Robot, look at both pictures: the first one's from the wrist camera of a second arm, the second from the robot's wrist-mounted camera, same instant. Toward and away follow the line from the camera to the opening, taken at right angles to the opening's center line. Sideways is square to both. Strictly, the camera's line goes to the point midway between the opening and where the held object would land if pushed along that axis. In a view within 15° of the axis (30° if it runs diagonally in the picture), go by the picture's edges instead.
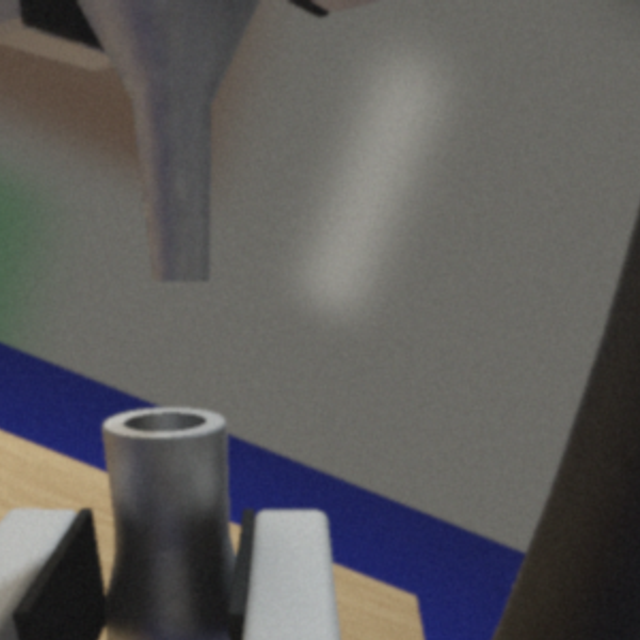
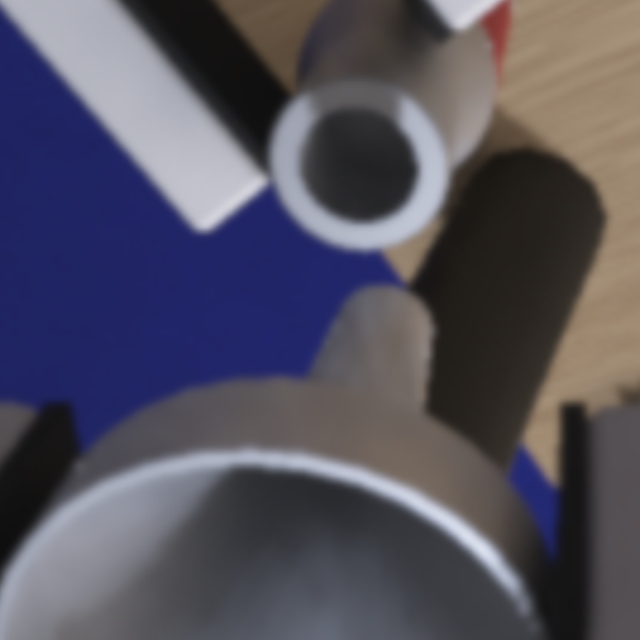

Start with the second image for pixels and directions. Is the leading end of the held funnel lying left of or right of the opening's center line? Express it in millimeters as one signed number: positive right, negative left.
8.7
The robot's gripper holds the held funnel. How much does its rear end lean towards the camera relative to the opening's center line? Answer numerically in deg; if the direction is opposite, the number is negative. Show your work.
If it were straight, the held funnel would be seen about 26° from end-on
It's seen about 26° from end-on
Its rear end leans 26 - 26 = 0°
Answer: 0
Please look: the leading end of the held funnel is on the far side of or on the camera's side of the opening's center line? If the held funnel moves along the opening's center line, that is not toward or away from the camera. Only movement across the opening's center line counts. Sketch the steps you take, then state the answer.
The second image: tip at (384, 328), opening at (358, 166)
The first image: tip at (181, 280), opening at (165, 421)
Let g be the gap along the axis, d the offset away from the second image's camera, and s the offset to the right in the second image
s ≈ 8.7 mm
In the second image it looks 14.0 mm out along the axis: 0.34 g + 0.94 d - 0.07 s = 14.0
In the first image it looks 24.0 mm out along the axis: 0.97 g + 0.08 d + 0.23 s = 24.0
Solving: g = 22.1 mm, d = 7.6 mm
Answer: far side
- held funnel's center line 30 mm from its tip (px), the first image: (170, 74)
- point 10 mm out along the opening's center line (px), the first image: (161, 361)
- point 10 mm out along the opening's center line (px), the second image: (346, 195)
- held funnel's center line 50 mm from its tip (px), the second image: (300, 614)
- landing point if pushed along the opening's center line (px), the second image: (407, 251)
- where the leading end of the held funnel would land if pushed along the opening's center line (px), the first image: (188, 406)
